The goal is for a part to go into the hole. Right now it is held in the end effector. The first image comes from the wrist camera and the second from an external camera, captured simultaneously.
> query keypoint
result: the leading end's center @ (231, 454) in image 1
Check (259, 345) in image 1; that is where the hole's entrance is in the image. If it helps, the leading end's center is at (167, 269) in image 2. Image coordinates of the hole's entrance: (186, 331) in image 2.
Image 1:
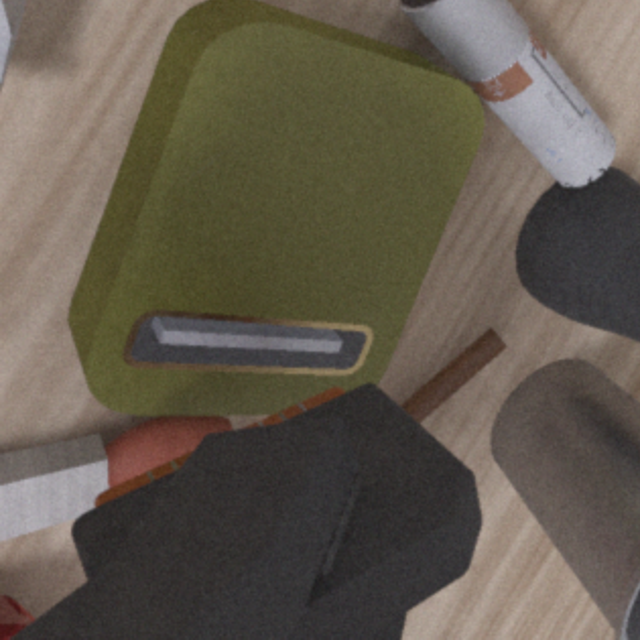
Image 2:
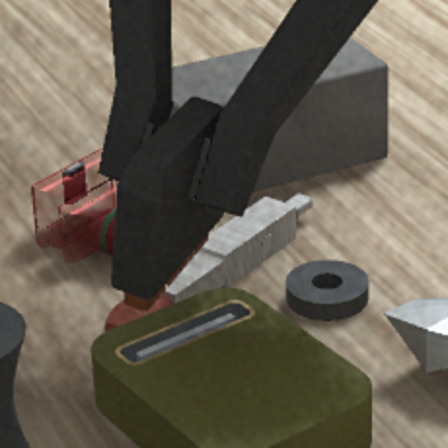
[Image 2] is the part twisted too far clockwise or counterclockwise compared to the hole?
counterclockwise

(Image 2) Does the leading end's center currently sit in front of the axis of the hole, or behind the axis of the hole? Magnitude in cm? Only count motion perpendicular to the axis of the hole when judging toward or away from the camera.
1.2 cm behind

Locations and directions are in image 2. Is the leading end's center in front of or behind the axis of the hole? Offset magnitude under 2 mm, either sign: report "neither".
behind

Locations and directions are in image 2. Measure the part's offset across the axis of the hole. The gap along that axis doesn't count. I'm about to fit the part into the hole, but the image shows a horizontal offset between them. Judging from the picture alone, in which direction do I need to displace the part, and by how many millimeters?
Right, 4 mm.

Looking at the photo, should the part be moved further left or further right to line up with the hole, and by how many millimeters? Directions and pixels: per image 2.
Further right, 4 mm

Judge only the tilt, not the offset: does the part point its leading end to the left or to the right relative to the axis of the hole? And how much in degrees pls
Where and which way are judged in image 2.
7° left

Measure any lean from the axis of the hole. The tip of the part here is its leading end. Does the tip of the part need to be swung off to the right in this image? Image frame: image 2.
Yes.

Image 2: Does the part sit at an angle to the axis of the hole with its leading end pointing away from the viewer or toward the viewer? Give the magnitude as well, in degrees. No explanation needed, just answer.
7° away

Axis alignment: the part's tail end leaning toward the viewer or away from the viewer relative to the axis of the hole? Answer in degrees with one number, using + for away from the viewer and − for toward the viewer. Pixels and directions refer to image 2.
-7

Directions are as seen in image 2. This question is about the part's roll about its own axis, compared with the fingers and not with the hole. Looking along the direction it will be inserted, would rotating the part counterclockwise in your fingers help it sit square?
Yes

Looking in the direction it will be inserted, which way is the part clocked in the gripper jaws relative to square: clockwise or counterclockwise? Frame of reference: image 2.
Clockwise
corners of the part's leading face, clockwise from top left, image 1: (90, 495), (341, 382), (350, 420), (105, 537)
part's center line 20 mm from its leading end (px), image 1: (280, 523)
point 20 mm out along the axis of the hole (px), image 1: (303, 418)
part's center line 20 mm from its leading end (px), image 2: (172, 204)
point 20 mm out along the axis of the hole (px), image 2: (182, 261)
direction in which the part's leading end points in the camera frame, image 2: [-0.09, 0.82, 0.57]
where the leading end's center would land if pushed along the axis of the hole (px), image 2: (169, 306)
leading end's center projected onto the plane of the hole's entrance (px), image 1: (212, 413)

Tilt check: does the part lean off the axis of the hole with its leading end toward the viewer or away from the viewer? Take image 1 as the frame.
away

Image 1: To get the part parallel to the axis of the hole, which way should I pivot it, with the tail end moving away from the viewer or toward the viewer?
away

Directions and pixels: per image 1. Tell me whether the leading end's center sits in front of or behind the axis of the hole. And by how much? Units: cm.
0.7 cm behind

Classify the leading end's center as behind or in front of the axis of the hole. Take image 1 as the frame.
behind
